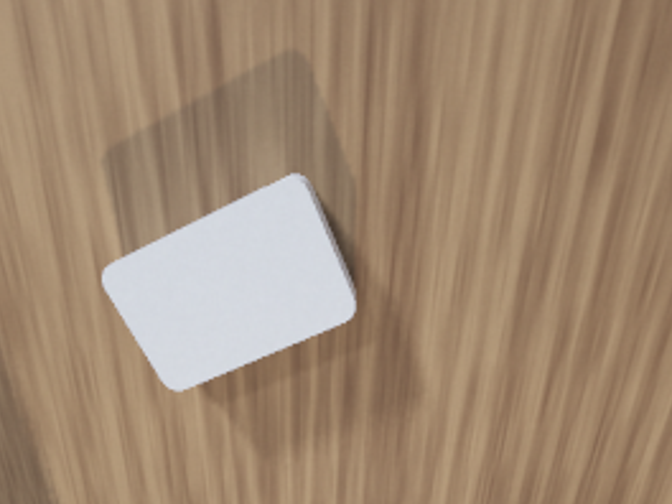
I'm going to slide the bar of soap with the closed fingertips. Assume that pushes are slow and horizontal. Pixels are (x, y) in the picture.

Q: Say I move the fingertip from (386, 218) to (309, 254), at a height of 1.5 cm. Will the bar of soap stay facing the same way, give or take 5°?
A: Yes
